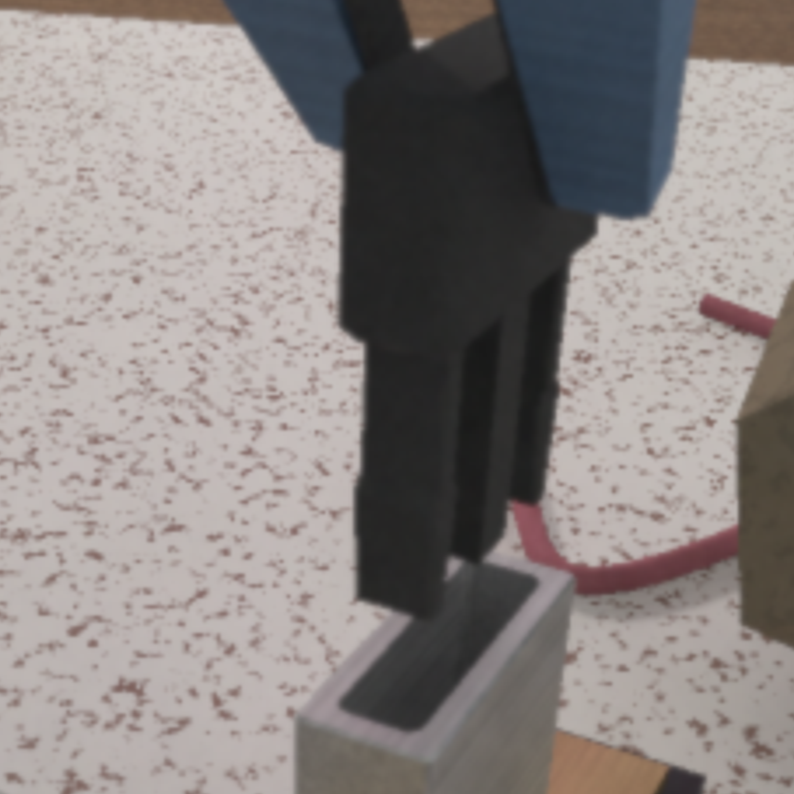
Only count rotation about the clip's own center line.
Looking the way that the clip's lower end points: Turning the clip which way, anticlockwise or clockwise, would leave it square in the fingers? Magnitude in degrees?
4 deg clockwise

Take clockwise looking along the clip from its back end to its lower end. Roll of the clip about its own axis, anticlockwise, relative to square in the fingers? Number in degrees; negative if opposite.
4

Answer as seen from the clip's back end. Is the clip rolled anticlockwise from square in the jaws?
Yes
